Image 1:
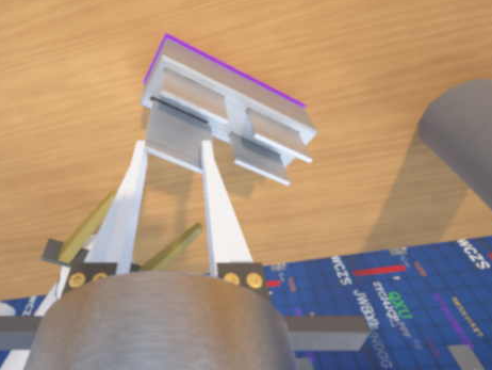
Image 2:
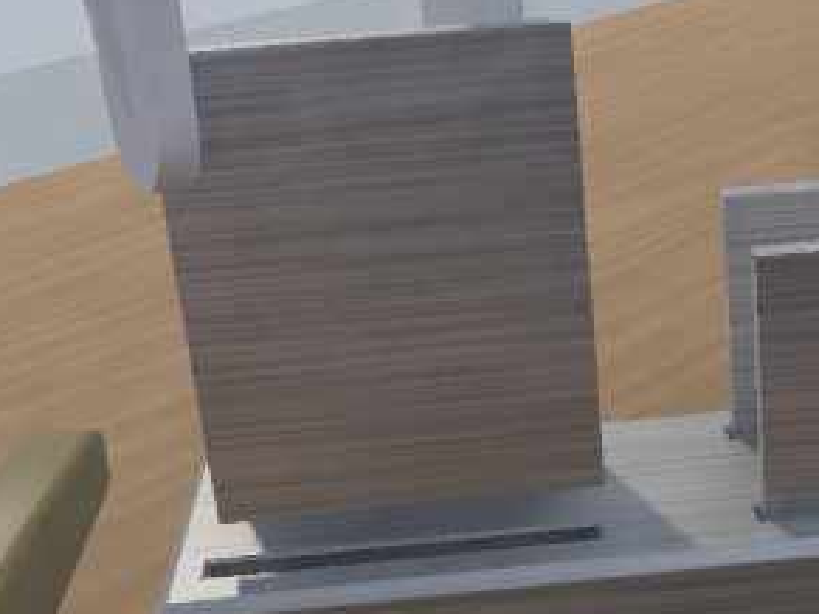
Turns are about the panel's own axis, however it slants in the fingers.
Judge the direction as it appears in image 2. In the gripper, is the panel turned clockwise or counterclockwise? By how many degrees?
Clockwise, 27°
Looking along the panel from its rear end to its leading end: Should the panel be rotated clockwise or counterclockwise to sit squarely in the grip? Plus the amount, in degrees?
Counterclockwise, 27°
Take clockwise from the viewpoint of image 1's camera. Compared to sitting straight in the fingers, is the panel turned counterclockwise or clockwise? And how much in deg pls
Clockwise, 27°
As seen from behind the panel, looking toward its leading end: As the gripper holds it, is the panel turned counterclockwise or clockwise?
Clockwise
